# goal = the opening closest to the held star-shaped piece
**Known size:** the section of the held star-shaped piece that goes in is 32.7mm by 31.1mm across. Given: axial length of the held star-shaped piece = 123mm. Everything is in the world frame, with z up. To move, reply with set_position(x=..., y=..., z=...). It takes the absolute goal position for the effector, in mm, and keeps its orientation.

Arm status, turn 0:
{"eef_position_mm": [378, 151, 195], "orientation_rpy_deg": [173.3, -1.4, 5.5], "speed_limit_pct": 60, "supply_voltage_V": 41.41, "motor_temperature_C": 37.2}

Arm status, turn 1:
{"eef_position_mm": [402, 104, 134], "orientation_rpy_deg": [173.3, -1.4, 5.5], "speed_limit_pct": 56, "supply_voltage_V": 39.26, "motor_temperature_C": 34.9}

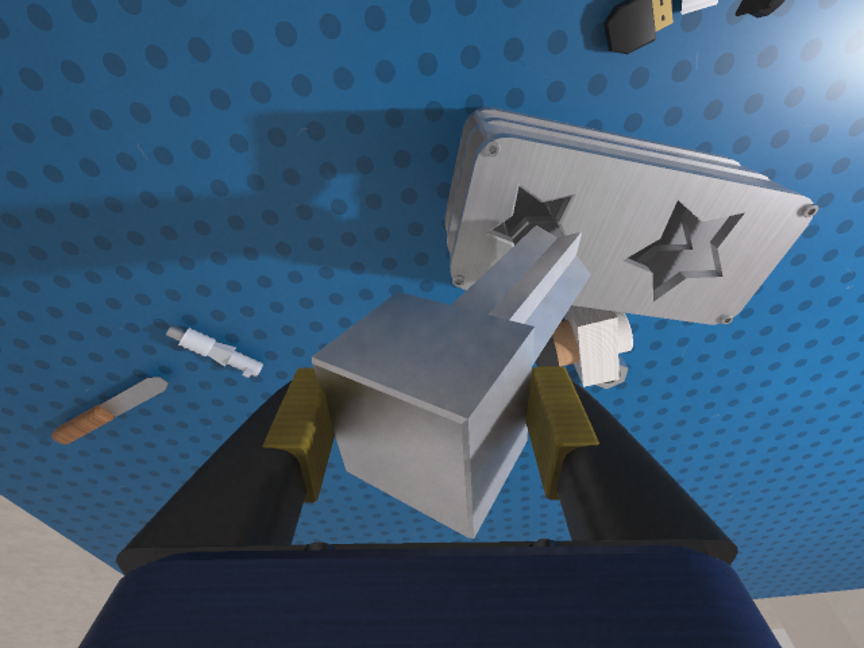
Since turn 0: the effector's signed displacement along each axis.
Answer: [24, -47, -61]
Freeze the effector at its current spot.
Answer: set_position(x=402, y=104, z=134)
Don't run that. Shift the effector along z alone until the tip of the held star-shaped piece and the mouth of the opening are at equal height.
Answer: set_position(x=402, y=104, z=119)
